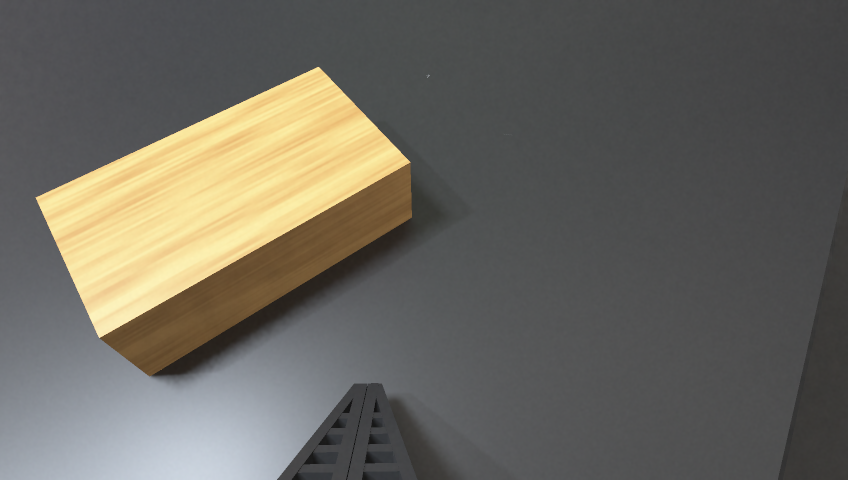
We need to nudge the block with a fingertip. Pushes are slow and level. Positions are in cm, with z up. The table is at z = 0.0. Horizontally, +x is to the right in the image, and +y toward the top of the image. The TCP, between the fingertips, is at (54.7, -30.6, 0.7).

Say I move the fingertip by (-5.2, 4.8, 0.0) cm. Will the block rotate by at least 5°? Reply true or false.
true

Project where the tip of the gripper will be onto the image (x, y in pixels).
(208, 239)
